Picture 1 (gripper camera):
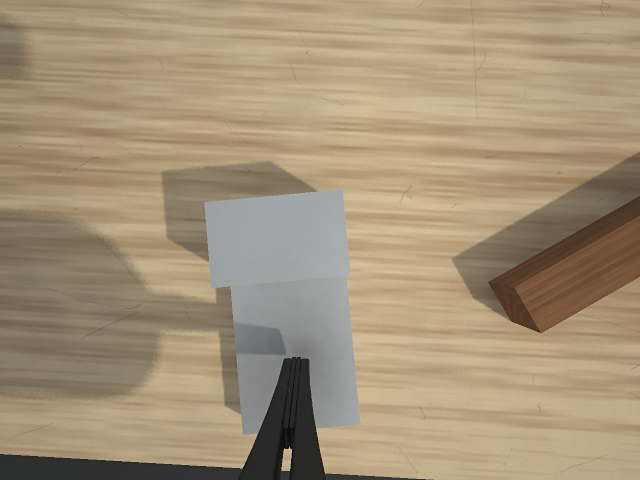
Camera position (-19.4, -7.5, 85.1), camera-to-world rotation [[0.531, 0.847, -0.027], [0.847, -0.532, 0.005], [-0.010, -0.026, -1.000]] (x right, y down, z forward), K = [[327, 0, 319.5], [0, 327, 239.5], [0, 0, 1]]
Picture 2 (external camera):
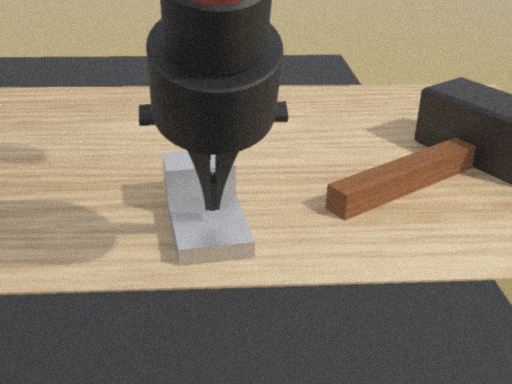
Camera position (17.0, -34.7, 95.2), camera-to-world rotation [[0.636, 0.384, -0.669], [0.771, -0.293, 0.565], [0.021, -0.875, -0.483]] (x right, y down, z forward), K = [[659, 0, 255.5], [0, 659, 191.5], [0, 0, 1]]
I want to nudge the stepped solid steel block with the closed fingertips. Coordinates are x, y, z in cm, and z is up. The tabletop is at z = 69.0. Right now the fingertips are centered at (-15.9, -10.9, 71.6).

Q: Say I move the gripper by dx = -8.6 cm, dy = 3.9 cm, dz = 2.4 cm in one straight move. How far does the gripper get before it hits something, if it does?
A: About 3.3 cm
